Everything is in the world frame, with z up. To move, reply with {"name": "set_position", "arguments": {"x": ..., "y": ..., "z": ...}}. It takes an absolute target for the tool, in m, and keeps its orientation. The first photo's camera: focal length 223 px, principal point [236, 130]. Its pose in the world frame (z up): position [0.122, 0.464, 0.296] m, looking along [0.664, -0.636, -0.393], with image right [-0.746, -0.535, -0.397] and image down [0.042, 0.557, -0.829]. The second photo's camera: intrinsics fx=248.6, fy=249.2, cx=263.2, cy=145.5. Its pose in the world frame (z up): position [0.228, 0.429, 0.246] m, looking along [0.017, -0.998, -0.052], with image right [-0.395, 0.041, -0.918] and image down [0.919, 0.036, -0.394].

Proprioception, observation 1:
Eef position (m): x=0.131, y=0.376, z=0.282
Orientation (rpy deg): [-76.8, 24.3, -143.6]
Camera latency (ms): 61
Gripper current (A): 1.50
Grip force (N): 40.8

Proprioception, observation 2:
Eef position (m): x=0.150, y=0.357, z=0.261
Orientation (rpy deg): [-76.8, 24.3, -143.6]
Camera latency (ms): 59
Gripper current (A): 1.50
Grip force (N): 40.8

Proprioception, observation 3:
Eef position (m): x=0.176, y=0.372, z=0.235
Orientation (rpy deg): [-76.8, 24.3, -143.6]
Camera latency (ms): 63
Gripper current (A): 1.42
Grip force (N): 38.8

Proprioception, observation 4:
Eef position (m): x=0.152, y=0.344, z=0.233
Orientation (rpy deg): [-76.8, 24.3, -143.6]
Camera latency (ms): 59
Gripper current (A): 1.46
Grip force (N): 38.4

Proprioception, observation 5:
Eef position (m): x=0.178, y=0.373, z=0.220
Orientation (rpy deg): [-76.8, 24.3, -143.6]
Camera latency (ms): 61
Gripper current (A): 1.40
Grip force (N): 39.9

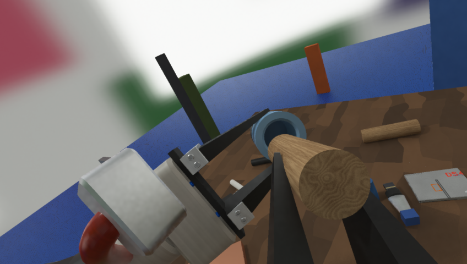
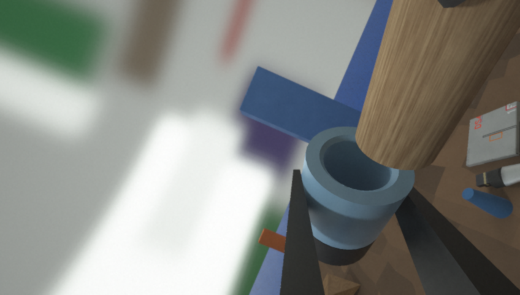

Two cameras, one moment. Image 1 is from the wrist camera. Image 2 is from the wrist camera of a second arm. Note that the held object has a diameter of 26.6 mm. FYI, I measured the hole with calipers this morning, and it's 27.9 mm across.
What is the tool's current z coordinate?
0.220 m
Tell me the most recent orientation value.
[-76.8, 24.3, -143.6]
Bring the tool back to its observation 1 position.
{"name": "set_position", "arguments": {"x": 0.131, "y": 0.376, "z": 0.282}}
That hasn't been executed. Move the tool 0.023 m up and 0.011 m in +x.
{"name": "set_position", "arguments": {"x": 0.189, "y": 0.373, "z": 0.243}}
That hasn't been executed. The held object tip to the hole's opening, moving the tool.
{"name": "set_position", "arguments": {"x": 0.188, "y": 0.357, "z": 0.223}}
